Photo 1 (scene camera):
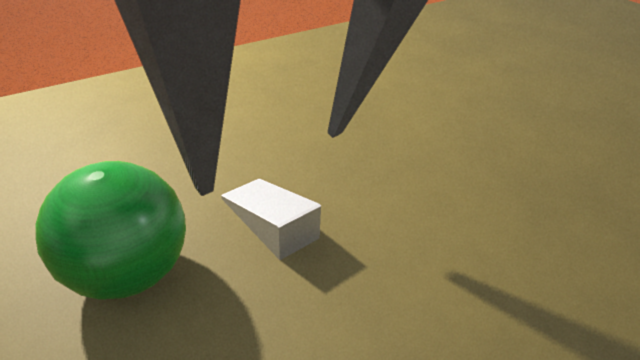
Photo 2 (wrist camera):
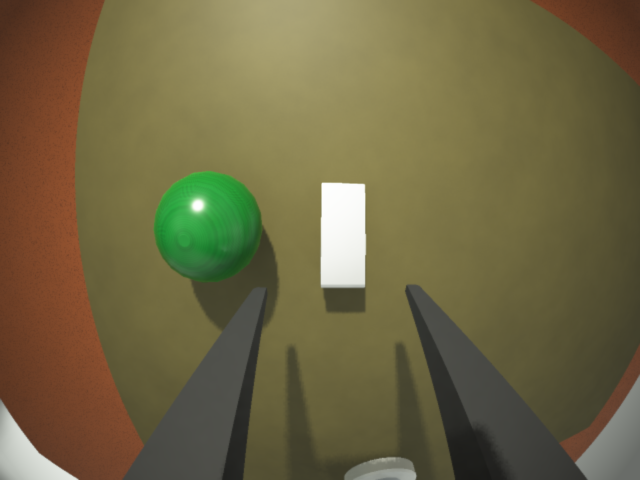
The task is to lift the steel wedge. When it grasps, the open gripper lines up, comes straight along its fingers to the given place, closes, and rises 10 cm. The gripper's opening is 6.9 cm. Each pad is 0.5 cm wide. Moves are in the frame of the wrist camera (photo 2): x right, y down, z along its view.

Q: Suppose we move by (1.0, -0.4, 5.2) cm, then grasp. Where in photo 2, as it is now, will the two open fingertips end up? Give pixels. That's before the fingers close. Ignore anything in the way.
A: (295, 270) and (396, 268)

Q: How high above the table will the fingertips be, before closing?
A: 0.3 cm

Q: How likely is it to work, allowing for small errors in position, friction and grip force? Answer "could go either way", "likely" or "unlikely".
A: likely

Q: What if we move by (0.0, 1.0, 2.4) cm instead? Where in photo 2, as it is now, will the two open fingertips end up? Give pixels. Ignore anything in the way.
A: (275, 299) and (393, 297)

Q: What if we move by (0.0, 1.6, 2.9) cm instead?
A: (276, 307) and (390, 305)
